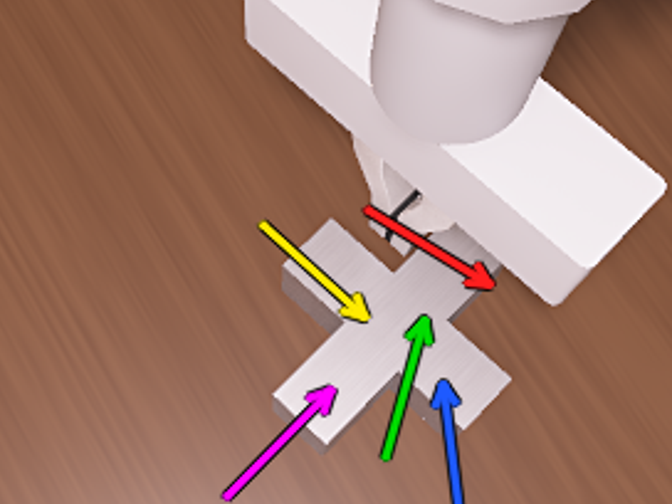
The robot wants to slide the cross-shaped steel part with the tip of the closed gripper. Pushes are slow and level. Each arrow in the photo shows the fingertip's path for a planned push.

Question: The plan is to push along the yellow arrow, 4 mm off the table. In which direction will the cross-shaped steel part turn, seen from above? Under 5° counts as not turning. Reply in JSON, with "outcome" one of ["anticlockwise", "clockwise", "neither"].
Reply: {"outcome": "neither"}
